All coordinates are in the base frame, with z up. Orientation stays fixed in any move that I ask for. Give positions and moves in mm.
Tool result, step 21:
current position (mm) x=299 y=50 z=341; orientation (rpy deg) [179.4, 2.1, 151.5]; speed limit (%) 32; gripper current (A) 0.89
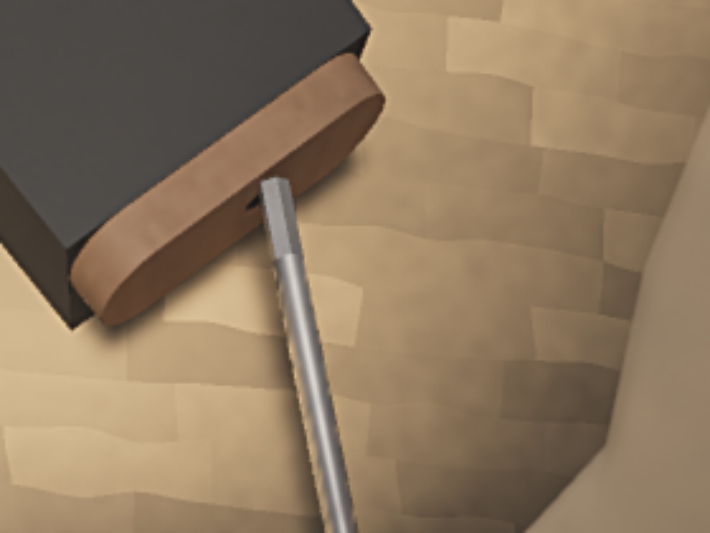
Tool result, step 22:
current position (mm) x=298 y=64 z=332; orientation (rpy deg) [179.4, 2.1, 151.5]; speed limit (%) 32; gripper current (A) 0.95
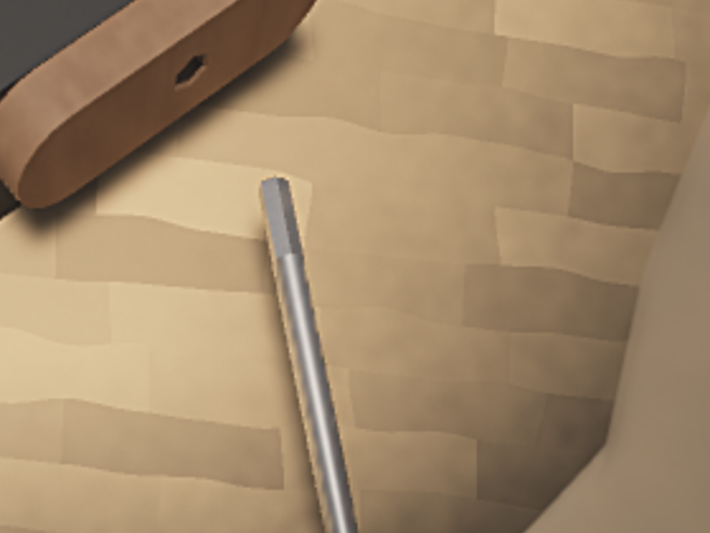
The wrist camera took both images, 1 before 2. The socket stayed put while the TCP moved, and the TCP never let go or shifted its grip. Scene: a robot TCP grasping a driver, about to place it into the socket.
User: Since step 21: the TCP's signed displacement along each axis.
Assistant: x=-1 y=14 z=-9
